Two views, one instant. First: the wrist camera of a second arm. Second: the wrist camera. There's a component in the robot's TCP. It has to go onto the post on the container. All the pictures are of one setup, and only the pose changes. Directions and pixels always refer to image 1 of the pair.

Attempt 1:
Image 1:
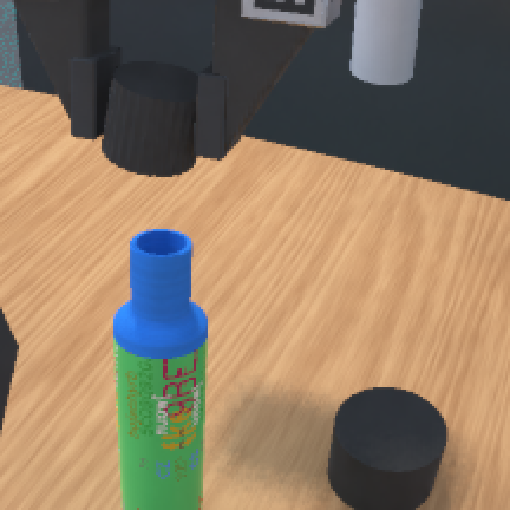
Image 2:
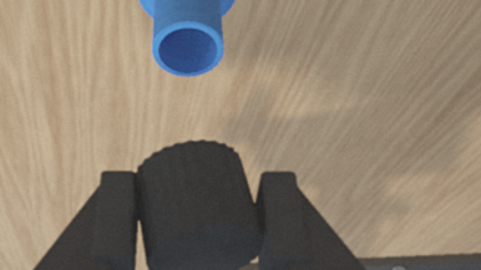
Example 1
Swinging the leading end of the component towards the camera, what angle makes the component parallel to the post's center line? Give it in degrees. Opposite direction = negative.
6
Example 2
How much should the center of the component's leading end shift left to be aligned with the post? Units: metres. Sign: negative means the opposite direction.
-0.003
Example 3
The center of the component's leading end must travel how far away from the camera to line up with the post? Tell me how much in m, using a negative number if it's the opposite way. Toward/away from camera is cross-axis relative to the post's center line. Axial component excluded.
0.008

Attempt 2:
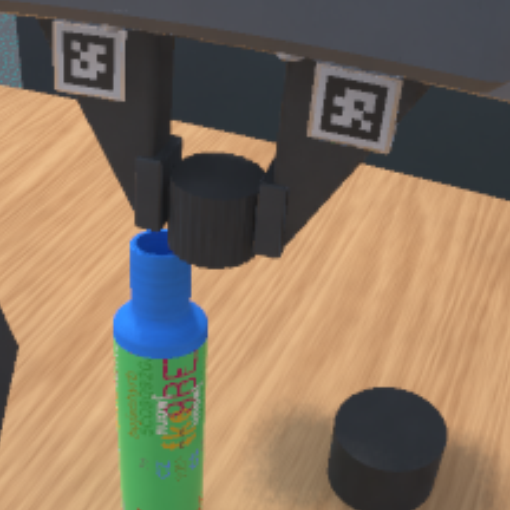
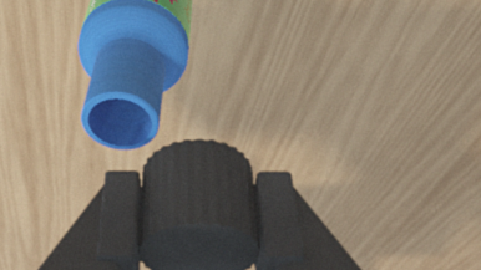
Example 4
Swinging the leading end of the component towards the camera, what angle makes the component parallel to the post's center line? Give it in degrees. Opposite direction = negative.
7
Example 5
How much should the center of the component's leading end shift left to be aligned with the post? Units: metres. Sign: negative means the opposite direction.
0.013
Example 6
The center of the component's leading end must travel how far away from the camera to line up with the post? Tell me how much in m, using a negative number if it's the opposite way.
0.012

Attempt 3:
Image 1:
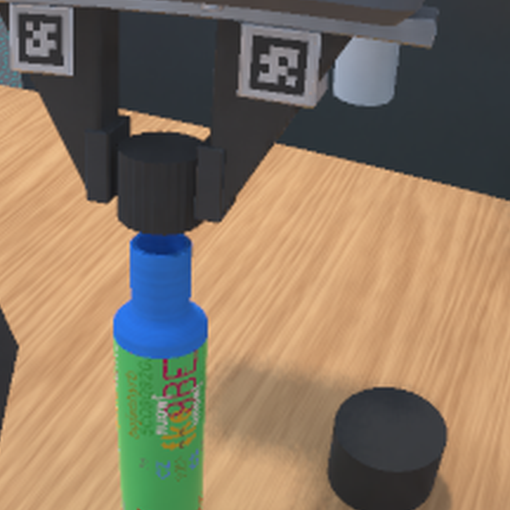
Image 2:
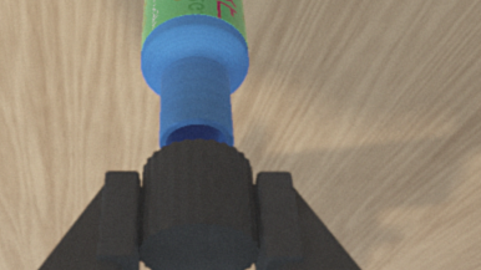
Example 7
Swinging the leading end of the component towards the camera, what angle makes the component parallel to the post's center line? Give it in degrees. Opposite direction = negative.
0
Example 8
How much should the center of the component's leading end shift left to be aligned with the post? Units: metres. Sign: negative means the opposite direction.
0.000
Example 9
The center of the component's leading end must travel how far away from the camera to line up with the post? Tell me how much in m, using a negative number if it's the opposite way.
0.000

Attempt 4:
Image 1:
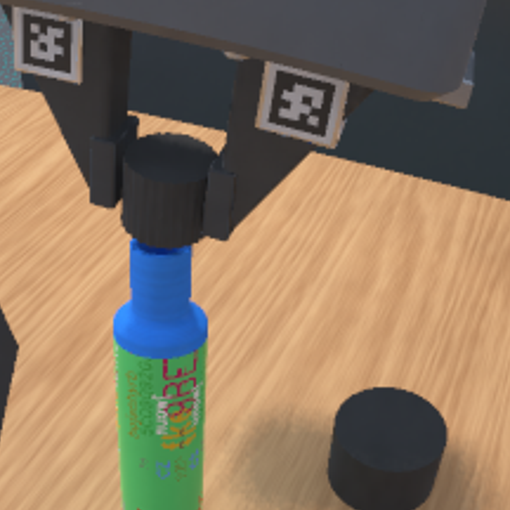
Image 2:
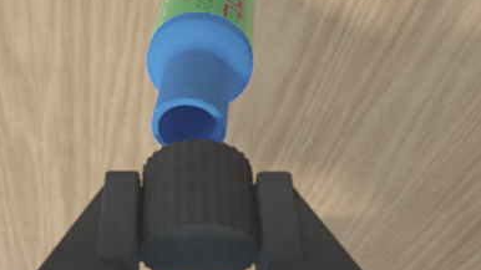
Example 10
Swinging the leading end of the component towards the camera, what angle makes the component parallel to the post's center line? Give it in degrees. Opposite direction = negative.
11
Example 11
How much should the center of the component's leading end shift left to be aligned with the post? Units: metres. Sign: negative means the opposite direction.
0.001
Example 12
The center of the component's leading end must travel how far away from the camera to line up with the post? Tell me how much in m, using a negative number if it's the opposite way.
0.005

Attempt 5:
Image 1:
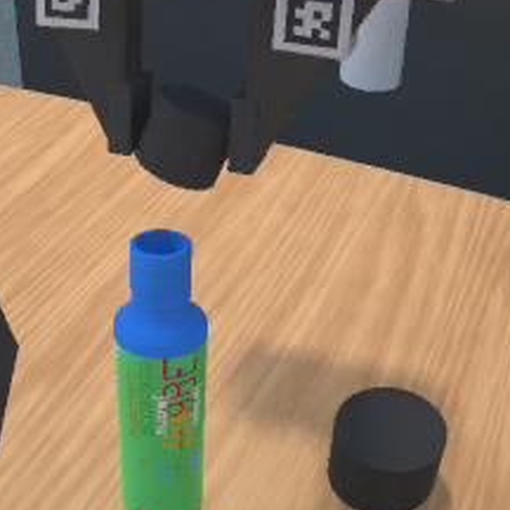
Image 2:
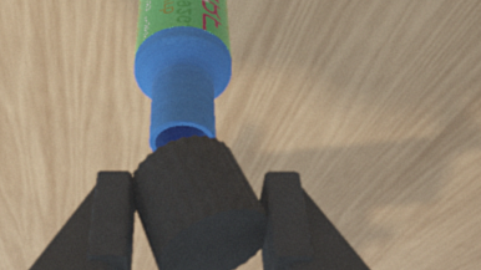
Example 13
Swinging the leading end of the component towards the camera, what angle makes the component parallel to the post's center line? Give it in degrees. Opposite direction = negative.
3
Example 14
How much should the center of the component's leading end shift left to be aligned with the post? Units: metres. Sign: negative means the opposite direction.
0.003
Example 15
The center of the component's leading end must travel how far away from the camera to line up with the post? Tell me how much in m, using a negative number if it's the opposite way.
-0.010

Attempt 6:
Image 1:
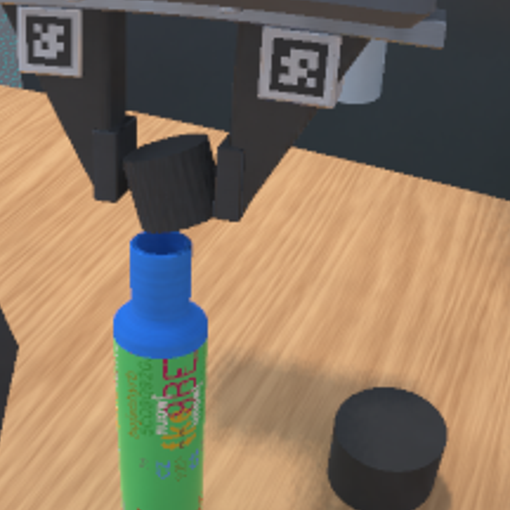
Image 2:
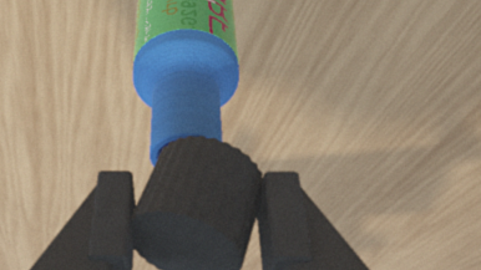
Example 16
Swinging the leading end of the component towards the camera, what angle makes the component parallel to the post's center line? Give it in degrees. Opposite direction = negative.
-8
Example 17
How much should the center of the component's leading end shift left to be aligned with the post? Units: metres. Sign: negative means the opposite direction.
0.006
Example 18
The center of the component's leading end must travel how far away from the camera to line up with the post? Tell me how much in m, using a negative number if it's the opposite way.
-0.002
